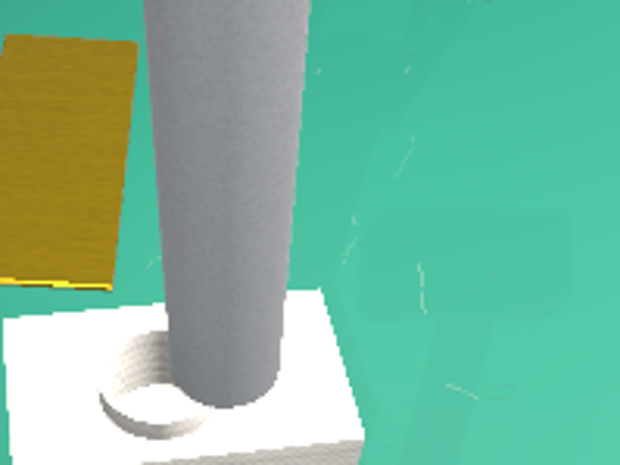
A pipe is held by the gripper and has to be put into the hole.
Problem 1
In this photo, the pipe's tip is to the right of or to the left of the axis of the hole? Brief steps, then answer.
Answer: Leading end at (225, 364), hole at (159, 373)
Gap along the axis ≈ 1.0 mm
Pushed straight in, it lands at (224, 366)
Its miss has a component of 65.0 px to the right
Scale that way ≈ 3.59 px/mm
Offset = 65.0 / 3.59 = 18.1 mm
So: Right

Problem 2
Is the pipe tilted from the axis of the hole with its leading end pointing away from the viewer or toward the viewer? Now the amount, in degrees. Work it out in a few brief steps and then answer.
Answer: Leading end at (225, 364)
50 mm back along its center line: (225, 222)
If it were straight, that would be at (235, 218)
The difference has a component of 4.2 px toward the viewer
At about 2.93 px/mm, that's 4.2 / 2.93 = 1.4 mm
Its back end leans asin(1.4 / 50) = 2° that way, so its leading end points away from the viewer
So: 2° away

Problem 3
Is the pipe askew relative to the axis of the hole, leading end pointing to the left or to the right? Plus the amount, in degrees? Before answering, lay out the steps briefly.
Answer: Leading end at (225, 364)
50 mm back along its center line: (225, 222)
If it were straight, that would be at (235, 218)
The difference has a component of 9.7 px to the left
At about 4.3 px/mm, that's 9.7 / 4.3 = 2.3 mm
Its back end leans asin(2.3 / 50) = 3° that way, so its leading end points to the right
So: 3° right

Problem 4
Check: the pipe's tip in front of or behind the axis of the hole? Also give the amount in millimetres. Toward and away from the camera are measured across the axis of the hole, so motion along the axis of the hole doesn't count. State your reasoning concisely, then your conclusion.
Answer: Leading end at (225, 364), hole at (159, 373)
Gap along the axis ≈ 1.0 mm
Pushed straight in, it lands at (224, 366)
Its miss has a component of 8.2 px away from the viewer
Scale that way ≈ 2.74 px/mm
Offset = 8.2 / 2.74 = 3.0 mm
So: 3.0 mm behind
